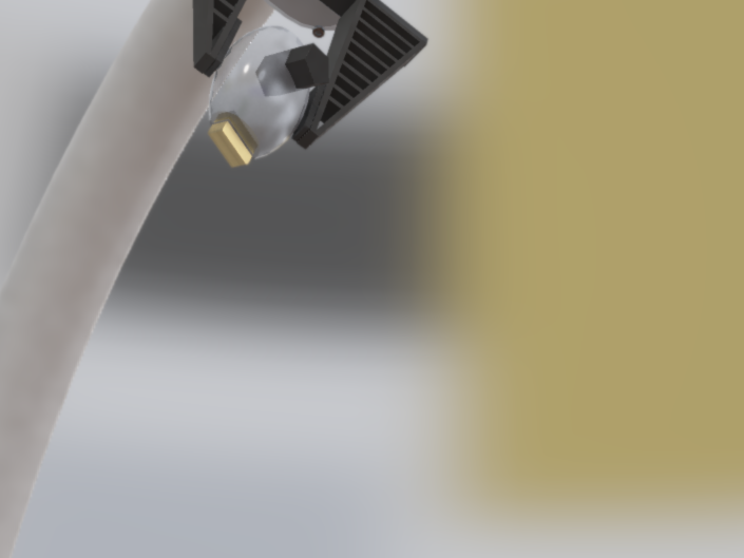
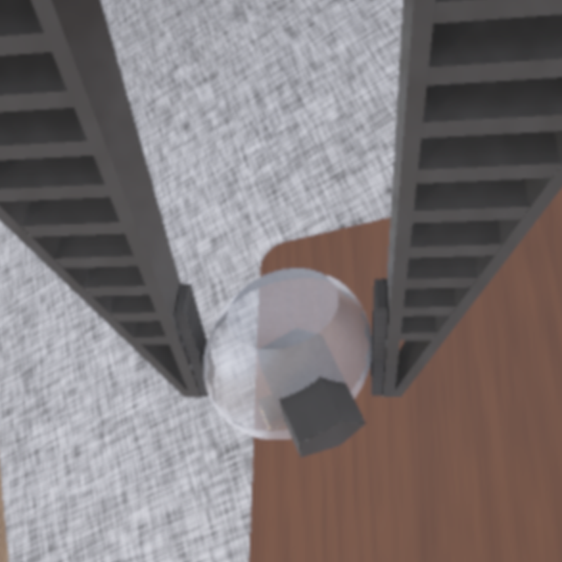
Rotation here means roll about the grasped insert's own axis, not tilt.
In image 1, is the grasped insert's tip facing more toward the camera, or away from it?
Toward

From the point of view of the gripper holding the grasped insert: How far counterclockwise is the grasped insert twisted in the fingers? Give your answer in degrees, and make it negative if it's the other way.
24.4

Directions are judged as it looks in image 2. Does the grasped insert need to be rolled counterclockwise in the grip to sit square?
No

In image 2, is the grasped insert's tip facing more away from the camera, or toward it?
Away
